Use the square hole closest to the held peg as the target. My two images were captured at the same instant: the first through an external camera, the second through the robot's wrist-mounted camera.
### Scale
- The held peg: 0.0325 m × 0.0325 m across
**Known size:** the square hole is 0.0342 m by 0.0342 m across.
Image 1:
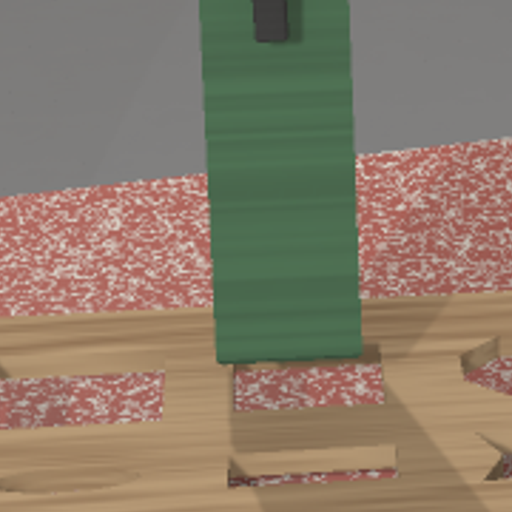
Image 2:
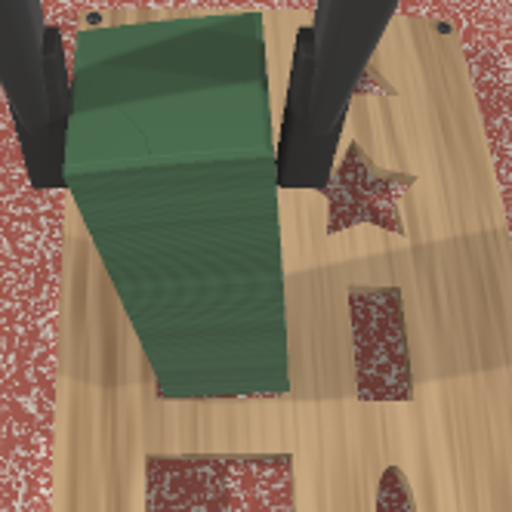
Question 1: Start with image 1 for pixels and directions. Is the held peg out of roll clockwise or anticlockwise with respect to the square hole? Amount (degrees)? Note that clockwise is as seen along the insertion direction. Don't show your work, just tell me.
Clockwise, 1°
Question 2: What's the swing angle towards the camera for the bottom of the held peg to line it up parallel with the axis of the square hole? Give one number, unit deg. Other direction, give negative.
-8
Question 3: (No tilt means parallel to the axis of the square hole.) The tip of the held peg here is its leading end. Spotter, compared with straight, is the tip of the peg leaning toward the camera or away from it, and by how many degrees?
Toward the camera, 8°
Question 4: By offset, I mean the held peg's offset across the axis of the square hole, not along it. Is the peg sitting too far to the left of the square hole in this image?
Yes
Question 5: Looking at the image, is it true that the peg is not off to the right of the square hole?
Yes
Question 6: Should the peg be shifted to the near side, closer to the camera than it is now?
No
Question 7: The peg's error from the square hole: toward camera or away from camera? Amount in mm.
Toward camera, 2.4 mm.
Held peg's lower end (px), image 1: (289, 344)
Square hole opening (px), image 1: (308, 376)
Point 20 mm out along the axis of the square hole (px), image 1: (304, 295)
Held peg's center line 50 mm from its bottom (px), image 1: (280, 129)
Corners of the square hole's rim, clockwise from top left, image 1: (233, 350), (379, 342), (386, 402), (233, 411)
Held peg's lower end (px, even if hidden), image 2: (226, 340)
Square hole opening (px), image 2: (215, 341)
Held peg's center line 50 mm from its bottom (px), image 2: (204, 245)
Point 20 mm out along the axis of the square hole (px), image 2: (219, 309)
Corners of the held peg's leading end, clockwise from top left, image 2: (171, 294), (279, 287), (285, 389), (171, 395)
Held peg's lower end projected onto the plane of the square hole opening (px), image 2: (224, 354)
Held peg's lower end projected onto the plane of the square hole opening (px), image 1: (291, 381)
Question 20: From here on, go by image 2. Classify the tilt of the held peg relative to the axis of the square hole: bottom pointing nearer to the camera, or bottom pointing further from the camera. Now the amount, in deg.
Further, 1°
